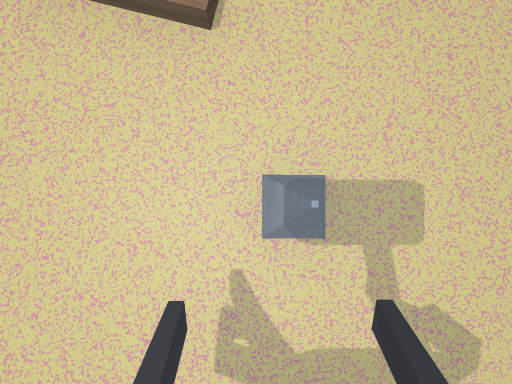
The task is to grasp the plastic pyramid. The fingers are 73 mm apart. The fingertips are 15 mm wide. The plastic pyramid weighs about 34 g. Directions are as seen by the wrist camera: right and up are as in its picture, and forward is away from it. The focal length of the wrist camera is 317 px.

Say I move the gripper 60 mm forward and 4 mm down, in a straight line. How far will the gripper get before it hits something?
All the way

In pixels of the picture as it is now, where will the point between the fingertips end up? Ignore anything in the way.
(271, 281)

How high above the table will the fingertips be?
10 mm

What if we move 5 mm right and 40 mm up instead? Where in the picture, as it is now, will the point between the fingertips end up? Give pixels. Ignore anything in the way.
(294, 212)

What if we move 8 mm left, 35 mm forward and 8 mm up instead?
(257, 272)

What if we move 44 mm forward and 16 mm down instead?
(273, 312)

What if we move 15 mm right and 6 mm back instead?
(320, 321)
